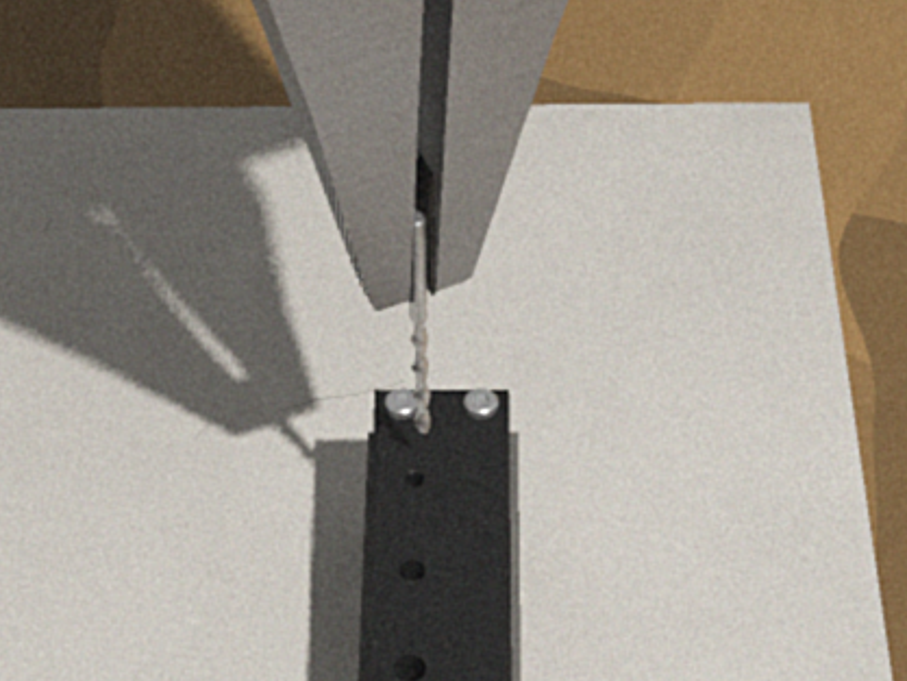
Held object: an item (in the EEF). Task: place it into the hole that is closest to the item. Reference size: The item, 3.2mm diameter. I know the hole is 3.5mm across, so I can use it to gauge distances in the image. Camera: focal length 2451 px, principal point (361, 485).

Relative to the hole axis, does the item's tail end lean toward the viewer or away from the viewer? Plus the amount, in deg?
4° toward
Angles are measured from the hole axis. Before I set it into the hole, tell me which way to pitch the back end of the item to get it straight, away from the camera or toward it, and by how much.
Away from the camera by 4°
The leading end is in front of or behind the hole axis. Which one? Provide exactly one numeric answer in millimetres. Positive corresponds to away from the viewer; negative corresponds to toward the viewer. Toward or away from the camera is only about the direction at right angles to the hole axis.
2.4
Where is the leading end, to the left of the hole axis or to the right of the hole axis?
right
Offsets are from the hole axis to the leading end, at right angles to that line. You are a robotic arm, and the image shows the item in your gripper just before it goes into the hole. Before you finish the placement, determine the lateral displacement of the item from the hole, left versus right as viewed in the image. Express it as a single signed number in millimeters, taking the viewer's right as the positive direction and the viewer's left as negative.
+1.6 mm
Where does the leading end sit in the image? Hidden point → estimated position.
(421, 428)
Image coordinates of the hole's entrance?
(414, 478)
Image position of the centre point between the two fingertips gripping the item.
(415, 285)
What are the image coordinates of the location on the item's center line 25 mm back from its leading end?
(419, 341)
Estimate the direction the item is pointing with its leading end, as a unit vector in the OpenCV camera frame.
[0.04, 0.59, 0.81]
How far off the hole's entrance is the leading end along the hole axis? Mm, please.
11.4 mm
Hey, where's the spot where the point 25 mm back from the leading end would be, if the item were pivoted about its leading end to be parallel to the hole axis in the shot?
(418, 334)
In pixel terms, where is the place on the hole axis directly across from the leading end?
(413, 438)
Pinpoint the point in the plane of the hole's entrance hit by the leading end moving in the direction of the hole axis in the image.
(422, 468)
